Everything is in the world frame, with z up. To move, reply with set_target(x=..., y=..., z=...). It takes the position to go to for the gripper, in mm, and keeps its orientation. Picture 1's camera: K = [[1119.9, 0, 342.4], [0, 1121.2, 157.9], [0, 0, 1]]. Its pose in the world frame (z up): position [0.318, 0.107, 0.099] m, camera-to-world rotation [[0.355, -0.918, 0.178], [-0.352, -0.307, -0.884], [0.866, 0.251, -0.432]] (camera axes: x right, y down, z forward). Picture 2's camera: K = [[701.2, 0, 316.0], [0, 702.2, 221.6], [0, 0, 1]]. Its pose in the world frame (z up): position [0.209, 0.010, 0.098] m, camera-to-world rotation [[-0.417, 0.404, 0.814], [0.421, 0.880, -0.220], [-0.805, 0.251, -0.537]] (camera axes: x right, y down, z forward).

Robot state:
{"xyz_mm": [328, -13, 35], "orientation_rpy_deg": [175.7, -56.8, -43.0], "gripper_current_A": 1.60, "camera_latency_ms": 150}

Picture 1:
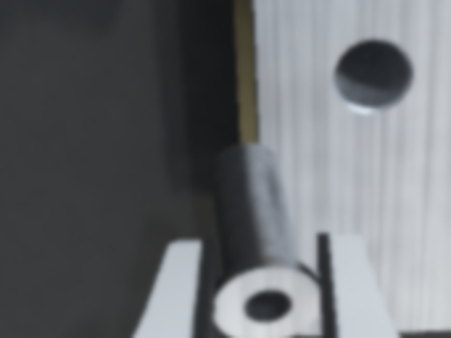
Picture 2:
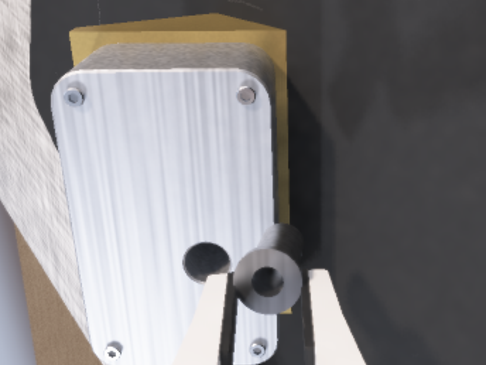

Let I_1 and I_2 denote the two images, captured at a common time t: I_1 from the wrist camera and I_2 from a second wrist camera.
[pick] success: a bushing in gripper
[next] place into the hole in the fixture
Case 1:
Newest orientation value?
[175.7, -56.8, -43.0]
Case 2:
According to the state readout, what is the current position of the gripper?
[328, -13, 35]
